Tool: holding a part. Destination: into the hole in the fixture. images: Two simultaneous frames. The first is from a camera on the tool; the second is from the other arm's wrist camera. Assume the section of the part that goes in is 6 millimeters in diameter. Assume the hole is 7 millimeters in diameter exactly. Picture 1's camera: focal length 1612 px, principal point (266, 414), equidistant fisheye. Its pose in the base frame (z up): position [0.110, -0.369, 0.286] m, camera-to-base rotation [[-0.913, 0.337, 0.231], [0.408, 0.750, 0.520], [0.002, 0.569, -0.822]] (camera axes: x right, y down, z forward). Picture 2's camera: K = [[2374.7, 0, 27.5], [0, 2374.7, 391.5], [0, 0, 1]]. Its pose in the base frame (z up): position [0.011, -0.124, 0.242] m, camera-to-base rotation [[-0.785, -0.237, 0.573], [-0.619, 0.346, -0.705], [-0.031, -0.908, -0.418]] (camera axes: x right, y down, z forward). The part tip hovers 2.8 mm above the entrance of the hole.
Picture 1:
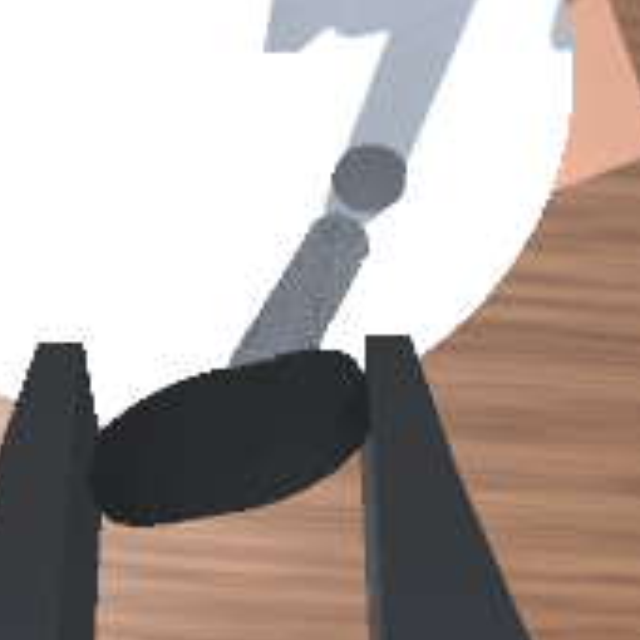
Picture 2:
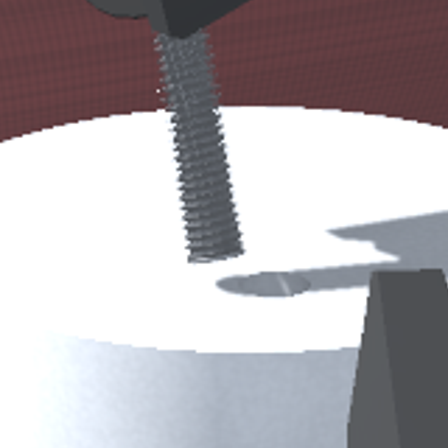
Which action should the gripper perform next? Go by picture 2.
Tilt the part's rear end 9.5 degrees right and 14.8 degrees closer to the camera, pivoting on its leading end. Shift the part 6 mm right. Then slide it straight in.
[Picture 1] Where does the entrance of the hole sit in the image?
(370, 178)
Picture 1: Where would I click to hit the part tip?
(339, 240)
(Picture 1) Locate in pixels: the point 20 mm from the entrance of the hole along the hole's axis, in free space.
(384, 289)
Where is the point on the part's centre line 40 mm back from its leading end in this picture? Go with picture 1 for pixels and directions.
(192, 498)
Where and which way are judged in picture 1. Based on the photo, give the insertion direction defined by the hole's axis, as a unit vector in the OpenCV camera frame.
[0.00, -0.57, 0.82]
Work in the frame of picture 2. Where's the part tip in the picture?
(216, 258)
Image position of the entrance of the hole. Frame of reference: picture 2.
(274, 284)
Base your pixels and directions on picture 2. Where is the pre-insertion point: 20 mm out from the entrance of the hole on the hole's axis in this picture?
(277, 87)
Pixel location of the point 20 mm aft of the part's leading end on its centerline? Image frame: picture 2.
(183, 53)
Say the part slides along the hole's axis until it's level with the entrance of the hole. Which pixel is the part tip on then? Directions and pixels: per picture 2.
(216, 285)
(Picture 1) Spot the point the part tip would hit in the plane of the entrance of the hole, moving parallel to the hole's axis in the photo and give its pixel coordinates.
(338, 226)
